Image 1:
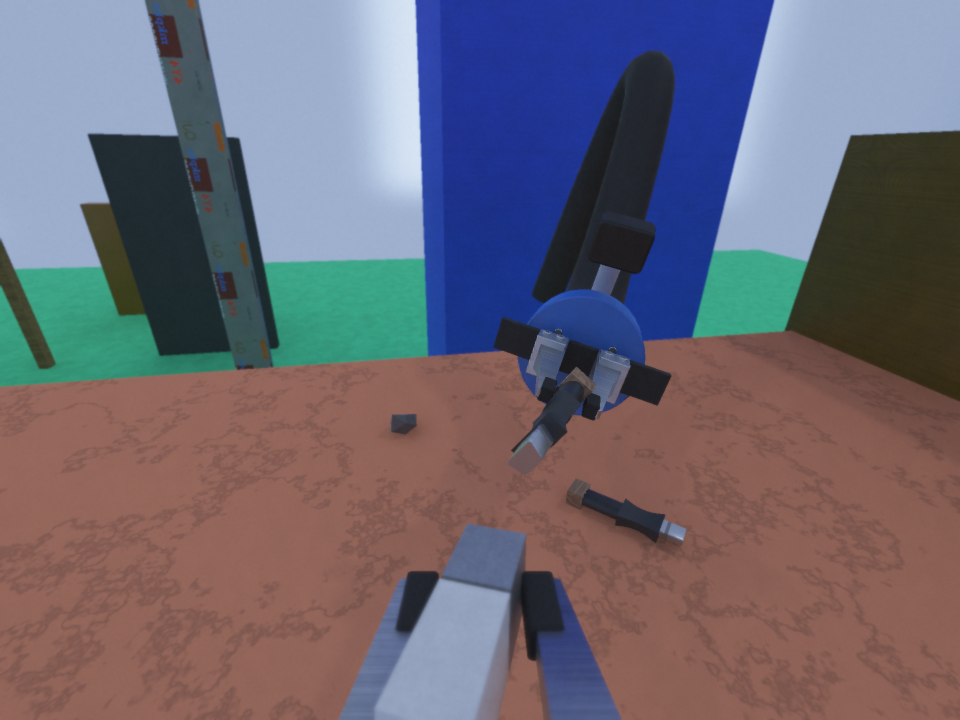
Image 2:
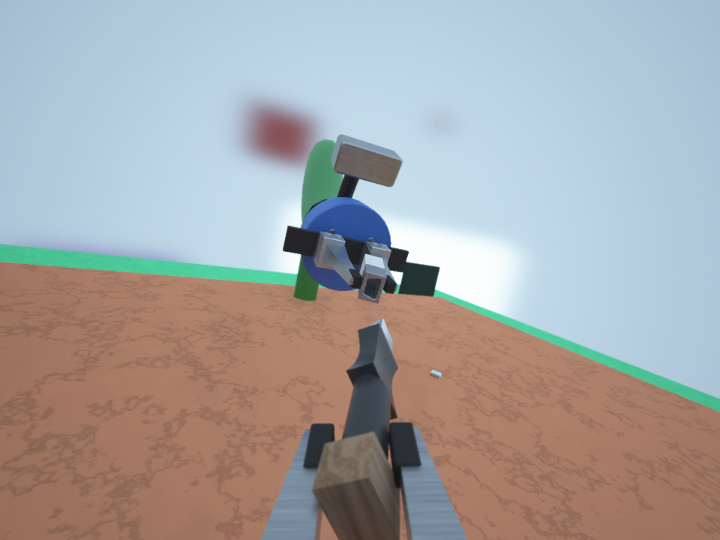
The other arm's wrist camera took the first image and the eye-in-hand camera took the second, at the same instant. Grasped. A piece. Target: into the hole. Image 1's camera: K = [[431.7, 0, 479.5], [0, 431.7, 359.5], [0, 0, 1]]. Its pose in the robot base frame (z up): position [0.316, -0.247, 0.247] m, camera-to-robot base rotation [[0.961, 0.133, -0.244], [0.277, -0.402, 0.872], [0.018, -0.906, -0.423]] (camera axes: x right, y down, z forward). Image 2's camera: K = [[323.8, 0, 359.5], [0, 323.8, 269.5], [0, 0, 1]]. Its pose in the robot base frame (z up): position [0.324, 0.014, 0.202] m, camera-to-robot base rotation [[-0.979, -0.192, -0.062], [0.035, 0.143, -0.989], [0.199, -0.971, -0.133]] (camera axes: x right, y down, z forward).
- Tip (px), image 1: (525, 460)
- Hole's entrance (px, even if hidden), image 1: (496, 563)
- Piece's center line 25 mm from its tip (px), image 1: (544, 431)
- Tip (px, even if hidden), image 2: (380, 332)
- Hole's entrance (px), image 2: (372, 288)
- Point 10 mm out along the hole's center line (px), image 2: (372, 294)
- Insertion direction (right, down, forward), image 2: [0.00, -0.31, 0.95]
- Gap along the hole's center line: 52.1 mm
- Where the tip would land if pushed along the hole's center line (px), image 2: (375, 290)
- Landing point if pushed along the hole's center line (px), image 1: (486, 565)
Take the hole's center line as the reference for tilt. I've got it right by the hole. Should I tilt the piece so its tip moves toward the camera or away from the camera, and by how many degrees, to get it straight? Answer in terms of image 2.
Tip toward the camera, 3°
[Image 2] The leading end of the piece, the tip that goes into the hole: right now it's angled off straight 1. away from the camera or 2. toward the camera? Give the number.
1
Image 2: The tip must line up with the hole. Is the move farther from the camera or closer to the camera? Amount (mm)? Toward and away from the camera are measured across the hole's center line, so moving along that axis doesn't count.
1.8 mm closer
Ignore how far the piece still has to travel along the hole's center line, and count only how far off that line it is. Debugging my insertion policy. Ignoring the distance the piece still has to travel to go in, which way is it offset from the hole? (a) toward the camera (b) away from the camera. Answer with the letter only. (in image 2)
b
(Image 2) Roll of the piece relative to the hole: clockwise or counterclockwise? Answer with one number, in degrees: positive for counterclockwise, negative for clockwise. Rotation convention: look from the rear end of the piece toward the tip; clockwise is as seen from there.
+38
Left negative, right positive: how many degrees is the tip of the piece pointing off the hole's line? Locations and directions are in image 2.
7°
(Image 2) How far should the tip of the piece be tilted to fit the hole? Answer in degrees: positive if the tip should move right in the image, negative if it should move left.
-7°
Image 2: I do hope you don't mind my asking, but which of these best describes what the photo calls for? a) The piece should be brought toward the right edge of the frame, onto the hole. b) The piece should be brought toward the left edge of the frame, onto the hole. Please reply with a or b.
b
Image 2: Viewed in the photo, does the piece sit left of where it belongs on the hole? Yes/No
No
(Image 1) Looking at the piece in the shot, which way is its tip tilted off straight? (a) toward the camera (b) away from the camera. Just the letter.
b
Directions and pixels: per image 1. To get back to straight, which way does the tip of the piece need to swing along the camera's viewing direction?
Toward the camera
